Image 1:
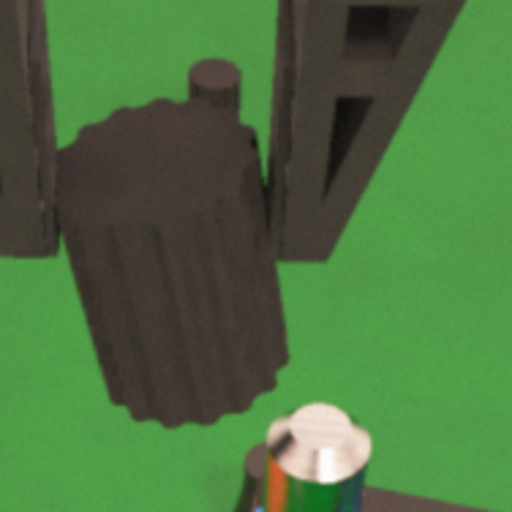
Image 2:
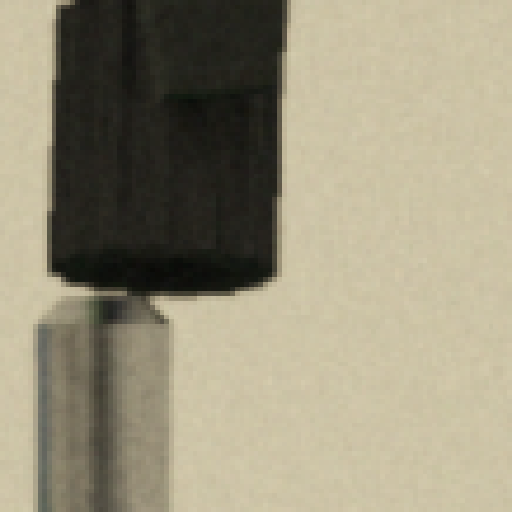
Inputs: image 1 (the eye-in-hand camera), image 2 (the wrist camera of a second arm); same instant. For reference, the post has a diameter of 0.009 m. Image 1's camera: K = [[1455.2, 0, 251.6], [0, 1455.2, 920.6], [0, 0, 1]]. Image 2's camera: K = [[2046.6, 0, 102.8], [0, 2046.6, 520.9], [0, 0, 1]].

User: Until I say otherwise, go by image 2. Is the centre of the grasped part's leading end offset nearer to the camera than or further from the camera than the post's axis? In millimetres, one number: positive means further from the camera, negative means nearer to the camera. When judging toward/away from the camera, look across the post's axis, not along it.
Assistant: 11.4
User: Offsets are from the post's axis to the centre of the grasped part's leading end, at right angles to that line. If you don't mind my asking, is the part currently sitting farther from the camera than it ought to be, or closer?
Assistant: farther
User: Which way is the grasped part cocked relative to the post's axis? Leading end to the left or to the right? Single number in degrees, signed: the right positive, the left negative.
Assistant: -2
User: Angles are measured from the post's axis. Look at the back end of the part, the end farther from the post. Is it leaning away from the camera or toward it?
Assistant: Away
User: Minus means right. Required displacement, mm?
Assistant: 3.9 mm
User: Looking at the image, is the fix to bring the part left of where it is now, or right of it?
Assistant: The fix is to bring it left.
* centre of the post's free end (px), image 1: x=320, y=426
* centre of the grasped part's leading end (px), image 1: x=195, y=362
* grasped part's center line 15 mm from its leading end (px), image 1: x=161, y=203
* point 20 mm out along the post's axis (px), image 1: x=344, y=221
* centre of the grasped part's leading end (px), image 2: x=161, y=273
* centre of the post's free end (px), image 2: x=103, y=296
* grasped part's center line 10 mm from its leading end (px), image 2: x=165, y=134
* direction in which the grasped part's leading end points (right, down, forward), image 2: [-0.03, 0.99, -0.11]
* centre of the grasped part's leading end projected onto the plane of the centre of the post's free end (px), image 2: x=161, y=299
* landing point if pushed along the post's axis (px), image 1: x=195, y=379
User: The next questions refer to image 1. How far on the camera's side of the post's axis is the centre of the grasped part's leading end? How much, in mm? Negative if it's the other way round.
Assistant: -4.7
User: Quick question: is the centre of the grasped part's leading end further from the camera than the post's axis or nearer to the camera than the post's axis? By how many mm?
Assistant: further, 4.7 mm
